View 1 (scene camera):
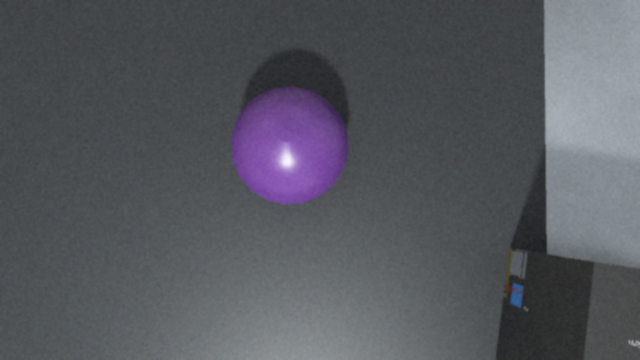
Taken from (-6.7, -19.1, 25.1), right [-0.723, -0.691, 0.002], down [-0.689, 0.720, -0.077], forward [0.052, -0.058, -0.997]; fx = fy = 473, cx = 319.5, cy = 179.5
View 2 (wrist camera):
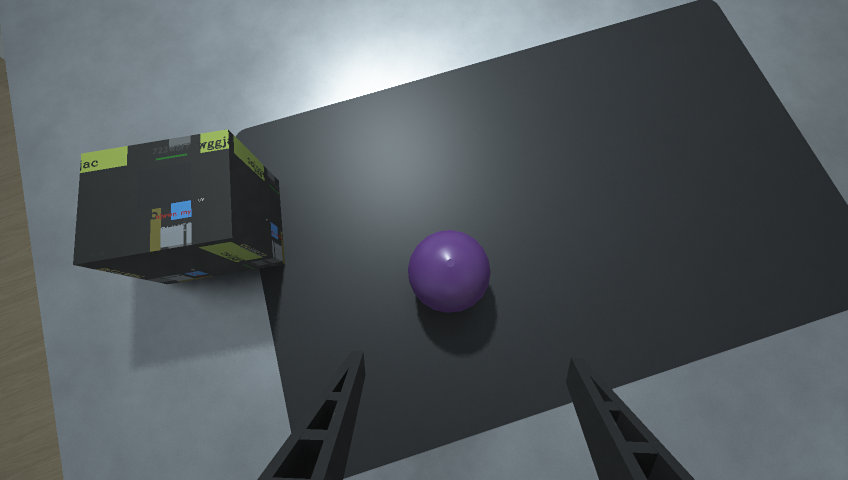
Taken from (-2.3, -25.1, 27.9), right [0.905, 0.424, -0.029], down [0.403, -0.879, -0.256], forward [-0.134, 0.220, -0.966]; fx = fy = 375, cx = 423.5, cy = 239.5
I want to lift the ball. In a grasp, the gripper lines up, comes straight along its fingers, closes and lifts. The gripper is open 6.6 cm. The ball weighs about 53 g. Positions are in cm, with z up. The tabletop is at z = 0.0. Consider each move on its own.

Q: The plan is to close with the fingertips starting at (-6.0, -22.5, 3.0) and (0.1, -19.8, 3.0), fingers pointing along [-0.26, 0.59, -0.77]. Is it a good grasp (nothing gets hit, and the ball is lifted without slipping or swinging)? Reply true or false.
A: true

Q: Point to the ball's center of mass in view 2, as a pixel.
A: (448, 271)

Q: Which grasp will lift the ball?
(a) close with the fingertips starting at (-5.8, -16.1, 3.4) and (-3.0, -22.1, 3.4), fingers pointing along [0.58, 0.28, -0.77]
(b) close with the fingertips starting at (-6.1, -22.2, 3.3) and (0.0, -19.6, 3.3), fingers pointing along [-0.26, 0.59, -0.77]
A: (b)

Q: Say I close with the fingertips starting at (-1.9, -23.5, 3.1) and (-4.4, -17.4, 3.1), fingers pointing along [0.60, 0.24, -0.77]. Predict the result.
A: It's held firmly, and lifts cleanly.

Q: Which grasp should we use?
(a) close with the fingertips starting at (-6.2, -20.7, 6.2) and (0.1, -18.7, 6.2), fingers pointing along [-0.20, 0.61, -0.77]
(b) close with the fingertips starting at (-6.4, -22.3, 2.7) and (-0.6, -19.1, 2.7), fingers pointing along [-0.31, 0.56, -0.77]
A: (b)

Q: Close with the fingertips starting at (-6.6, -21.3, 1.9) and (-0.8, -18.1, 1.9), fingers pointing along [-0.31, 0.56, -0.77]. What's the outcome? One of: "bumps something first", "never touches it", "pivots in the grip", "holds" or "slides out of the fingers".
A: holds

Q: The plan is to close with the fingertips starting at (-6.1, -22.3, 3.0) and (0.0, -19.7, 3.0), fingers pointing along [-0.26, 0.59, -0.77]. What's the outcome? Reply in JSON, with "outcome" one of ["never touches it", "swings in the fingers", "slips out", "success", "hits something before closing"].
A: {"outcome": "success"}
